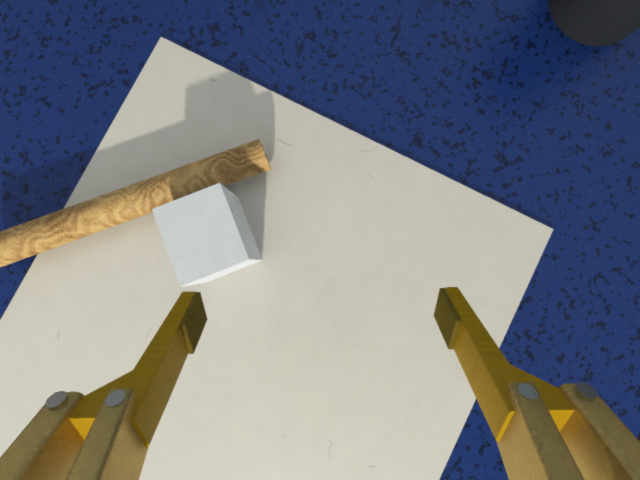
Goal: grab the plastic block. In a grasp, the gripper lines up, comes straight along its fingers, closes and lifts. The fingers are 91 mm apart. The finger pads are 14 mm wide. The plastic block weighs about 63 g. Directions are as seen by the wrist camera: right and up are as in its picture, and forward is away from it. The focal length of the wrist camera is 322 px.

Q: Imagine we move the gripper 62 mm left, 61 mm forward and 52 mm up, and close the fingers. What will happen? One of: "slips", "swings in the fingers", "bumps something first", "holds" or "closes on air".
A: holds

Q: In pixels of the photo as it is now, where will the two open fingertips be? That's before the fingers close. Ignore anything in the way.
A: [135, 194] and [292, 191]

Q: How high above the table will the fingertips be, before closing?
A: 28 mm

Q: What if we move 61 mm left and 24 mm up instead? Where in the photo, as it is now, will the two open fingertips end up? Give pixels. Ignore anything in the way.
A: [49, 243] and [282, 240]

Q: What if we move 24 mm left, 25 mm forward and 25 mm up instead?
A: [173, 241] and [366, 237]

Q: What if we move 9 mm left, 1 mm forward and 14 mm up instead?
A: [182, 269] and [412, 265]

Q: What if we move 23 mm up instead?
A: [203, 247] and [435, 243]

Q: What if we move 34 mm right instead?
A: [291, 305] and [523, 301]

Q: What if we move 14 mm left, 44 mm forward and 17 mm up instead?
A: [206, 256] and [379, 253]

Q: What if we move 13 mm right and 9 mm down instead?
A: [237, 327] and [469, 323]
